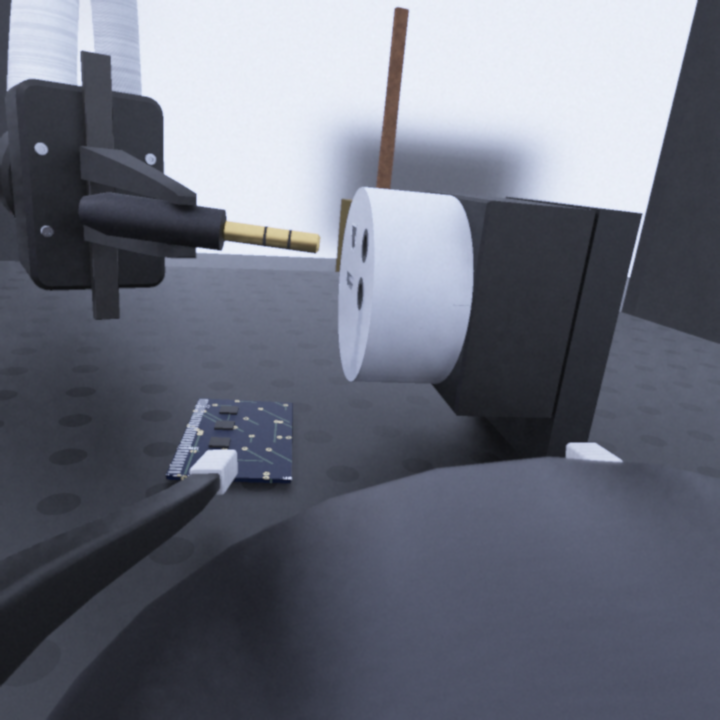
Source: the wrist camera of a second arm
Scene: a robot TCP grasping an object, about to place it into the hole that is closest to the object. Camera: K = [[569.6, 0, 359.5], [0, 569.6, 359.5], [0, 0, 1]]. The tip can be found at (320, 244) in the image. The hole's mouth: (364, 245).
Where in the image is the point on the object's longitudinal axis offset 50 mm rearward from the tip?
(156, 220)
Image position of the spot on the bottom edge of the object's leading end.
(319, 251)
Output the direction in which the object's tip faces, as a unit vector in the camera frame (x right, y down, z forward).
[0.99, 0.12, 0.10]
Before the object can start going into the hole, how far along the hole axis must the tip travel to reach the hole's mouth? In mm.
15.1 mm
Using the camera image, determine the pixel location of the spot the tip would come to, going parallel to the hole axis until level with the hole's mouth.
(367, 247)
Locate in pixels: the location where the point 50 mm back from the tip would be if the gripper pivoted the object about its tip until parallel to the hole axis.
(152, 231)
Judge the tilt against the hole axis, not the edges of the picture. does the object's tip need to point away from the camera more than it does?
yes
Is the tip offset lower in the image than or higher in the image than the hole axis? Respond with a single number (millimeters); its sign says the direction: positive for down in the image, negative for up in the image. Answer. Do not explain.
0.6
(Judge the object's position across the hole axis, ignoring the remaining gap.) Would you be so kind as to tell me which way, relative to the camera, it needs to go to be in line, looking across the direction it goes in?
Away from the camera
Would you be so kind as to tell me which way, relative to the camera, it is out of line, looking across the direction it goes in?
Toward the camera
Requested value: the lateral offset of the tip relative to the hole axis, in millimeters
3.9 mm
